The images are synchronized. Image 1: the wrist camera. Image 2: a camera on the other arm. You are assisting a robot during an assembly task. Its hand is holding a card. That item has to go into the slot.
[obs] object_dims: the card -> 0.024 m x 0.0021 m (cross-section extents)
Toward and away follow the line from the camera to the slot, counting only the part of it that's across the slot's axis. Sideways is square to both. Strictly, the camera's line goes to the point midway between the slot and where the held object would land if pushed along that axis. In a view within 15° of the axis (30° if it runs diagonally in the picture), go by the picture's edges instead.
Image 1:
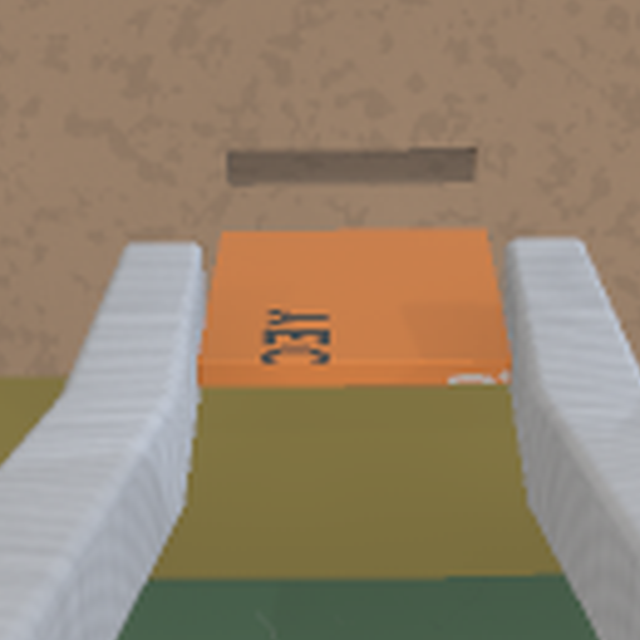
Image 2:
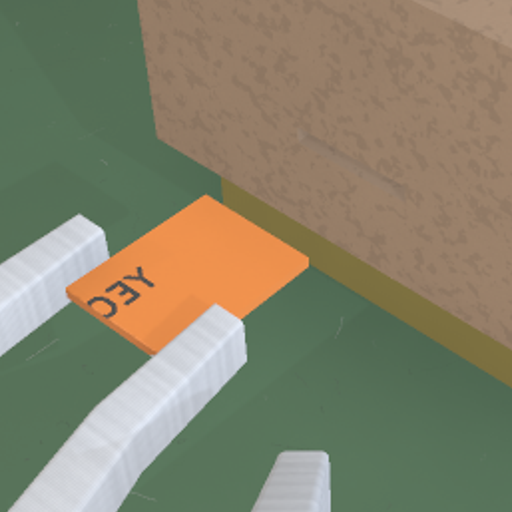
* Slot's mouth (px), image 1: (351, 167)
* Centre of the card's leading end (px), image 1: (354, 240)
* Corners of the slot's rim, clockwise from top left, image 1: (226, 151), (476, 147), (476, 182), (227, 186)
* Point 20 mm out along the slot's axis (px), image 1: (352, 248)
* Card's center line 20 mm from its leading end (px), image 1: (354, 318)
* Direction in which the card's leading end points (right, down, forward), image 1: [0.02, -0.12, 0.99]
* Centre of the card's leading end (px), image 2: (256, 229)
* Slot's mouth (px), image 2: (350, 164)
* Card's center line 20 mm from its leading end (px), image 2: (173, 289)
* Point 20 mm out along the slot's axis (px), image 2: (279, 224)
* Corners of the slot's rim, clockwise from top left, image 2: (297, 127), (405, 187), (404, 202), (298, 142)
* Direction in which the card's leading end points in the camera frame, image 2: [0.59, -0.46, 0.66]
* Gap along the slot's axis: 26 mm
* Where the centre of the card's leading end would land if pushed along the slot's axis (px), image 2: (351, 150)
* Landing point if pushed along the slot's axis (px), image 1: (353, 135)
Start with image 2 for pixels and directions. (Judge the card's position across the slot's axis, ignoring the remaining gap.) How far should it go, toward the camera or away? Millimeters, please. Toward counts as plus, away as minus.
-3 mm
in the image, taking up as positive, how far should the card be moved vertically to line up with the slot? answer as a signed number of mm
-2 mm
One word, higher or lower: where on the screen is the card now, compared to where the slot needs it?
higher
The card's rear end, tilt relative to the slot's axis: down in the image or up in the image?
Up
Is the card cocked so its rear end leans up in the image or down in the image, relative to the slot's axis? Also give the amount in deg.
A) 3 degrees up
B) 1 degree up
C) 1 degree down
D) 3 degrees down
A
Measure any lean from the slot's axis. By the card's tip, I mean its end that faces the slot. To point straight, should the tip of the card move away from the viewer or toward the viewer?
toward
